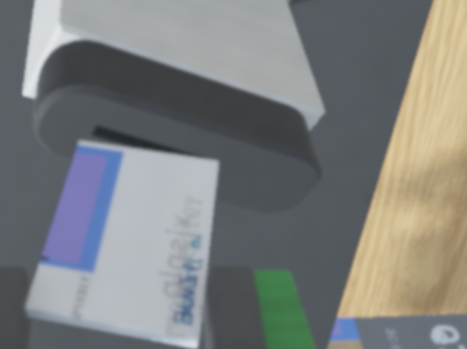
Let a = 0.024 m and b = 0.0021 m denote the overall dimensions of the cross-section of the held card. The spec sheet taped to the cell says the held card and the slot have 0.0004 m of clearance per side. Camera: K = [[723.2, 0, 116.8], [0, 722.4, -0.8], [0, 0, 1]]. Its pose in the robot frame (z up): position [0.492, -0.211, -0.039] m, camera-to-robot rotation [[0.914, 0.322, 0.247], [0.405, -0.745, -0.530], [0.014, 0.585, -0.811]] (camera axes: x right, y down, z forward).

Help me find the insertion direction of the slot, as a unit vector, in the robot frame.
[0.00, 0.00, -1.00]

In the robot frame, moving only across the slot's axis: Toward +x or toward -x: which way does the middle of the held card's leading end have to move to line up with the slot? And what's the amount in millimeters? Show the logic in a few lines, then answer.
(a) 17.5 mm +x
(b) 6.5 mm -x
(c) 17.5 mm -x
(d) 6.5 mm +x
Move to the right ≈ 0.9 mm, along [0.88, 0.47, 0.00]
Move further from the camera ≈ 12.1 mm, along [0.47, -0.88, 0.00]
x: 0.9 × 0.88 + 12.1 × 0.47 = 6.5 mm
So: d

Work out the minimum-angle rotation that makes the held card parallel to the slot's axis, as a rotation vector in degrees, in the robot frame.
[-5, 11, 0]

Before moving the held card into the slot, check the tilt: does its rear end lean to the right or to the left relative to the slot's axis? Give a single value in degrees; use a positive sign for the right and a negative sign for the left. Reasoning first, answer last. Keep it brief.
Leading end at [147, 154]
30 mm back along its center line: [113, 314]
If it were straight, that would be at [158, 319]
The difference has a component of 44.6 px to the left
At about 7.23 px/mm, that's 44.6 / 7.23 = 6.2 mm
Its rear end leans asin(6.2 / 30) = 12° that way, so its leading end points to the right
So: -12

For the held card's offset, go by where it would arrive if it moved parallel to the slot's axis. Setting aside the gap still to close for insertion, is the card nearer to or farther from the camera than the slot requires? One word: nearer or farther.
nearer

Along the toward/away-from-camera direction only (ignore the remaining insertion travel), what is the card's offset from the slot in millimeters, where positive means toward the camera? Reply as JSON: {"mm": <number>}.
{"mm": 12.1}

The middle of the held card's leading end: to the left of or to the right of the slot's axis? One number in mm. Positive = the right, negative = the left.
-0.9

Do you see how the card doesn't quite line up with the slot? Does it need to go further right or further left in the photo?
It needs to go further right.

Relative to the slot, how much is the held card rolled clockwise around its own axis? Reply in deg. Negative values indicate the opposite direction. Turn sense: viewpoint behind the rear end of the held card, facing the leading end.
-24

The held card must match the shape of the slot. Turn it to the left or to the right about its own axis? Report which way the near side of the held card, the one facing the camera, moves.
right

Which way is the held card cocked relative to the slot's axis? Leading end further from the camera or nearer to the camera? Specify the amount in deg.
1° further

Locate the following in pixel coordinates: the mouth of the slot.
[152, 147]

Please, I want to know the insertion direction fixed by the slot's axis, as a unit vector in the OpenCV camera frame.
[-0.01, -0.59, 0.81]

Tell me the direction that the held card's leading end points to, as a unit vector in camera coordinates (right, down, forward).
[0.19, -0.57, 0.80]

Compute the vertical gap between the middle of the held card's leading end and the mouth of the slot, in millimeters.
12.5

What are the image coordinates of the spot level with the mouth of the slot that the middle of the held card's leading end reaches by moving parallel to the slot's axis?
[144, 103]
